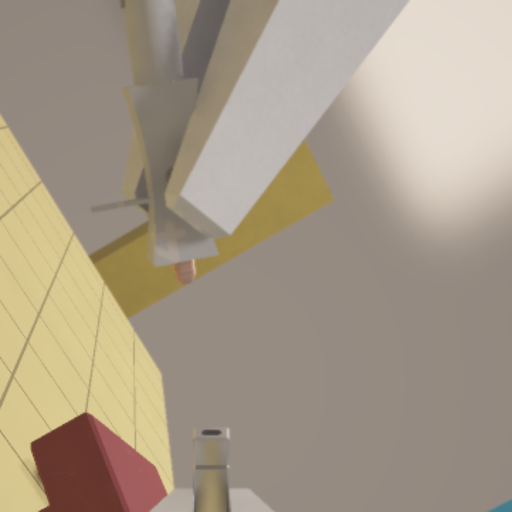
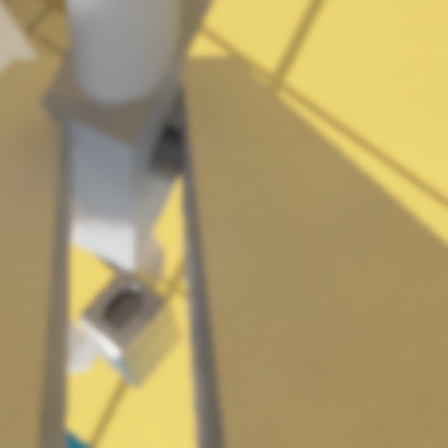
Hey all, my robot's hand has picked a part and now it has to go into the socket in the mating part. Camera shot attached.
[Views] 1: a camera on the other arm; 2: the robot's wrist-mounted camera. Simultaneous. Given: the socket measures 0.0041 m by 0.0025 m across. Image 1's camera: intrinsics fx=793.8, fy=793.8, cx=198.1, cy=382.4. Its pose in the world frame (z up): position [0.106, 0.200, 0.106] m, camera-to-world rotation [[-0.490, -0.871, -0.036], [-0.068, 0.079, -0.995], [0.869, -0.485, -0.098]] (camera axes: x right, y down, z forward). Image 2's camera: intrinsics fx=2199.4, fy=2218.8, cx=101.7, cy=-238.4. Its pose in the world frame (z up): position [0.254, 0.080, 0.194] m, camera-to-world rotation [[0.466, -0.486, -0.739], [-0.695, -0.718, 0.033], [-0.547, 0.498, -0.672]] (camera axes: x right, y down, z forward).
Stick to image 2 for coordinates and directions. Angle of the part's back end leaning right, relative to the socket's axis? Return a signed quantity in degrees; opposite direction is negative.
4.0

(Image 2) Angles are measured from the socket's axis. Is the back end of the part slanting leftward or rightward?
It slants rightward.

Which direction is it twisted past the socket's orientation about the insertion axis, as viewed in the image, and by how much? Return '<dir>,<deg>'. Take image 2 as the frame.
counterclockwise,16.4

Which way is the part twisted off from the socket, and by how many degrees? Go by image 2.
Counterclockwise, 16.4°

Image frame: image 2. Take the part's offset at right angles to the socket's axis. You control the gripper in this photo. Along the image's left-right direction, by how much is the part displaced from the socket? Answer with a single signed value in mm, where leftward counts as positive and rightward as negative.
-2.7 mm

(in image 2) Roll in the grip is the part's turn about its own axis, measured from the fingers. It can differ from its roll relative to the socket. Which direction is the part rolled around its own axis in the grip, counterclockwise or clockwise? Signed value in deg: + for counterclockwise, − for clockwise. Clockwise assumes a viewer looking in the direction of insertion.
-26.8

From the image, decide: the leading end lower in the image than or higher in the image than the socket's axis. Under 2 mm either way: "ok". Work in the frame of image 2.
higher

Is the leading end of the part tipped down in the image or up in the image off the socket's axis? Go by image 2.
down

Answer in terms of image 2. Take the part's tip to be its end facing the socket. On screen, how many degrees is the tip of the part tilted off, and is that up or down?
5.2°, down
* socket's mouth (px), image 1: (211, 432)
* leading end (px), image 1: (186, 283)
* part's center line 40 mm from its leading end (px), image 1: (152, 35)
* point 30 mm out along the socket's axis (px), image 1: (210, 277)
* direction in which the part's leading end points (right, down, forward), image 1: [0.12, 0.92, 0.38]
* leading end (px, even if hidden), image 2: (128, 202)
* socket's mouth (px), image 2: (122, 308)
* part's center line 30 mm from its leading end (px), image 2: (126, 63)
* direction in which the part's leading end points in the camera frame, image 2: [0.02, 0.46, 0.89]
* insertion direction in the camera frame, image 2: [0.09, 0.38, 0.92]
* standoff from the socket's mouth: 29.1 mm
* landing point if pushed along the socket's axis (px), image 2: (153, 269)
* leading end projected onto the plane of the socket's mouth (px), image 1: (188, 432)

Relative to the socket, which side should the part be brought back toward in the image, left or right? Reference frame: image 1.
Right

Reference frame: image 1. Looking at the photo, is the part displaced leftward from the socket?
Yes
